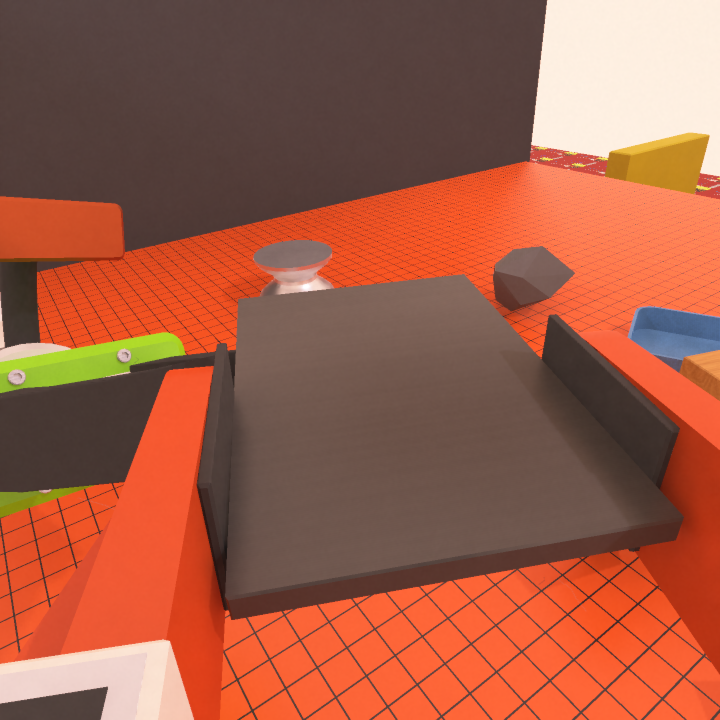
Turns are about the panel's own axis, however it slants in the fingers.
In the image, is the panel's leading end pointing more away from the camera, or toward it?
away
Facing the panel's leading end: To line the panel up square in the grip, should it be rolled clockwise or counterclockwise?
counterclockwise
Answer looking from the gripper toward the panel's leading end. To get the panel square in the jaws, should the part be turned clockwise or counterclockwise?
clockwise
